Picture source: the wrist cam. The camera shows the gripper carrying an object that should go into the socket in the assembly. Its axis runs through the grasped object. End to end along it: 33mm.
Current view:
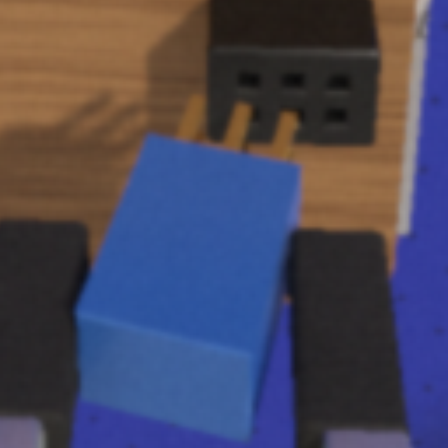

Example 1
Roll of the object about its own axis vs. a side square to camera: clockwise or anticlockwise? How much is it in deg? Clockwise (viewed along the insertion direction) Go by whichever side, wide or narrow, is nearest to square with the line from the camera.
Anticlockwise, 13 degrees
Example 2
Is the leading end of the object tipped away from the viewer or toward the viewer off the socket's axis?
Away
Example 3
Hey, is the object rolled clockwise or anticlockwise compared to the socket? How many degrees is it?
0 degrees
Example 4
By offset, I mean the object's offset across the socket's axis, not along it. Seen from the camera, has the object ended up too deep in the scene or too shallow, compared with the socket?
Too shallow
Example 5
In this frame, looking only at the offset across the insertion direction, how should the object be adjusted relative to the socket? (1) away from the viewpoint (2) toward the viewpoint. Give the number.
1
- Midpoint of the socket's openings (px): [292, 100]
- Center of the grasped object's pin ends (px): [243, 127]
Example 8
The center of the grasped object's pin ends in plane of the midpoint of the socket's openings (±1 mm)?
No
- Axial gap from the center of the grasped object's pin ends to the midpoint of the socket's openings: 6.0 mm
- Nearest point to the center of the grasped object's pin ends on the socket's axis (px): [294, 139]
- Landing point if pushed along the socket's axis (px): [242, 88]
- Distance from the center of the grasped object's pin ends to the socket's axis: 5.9 mm
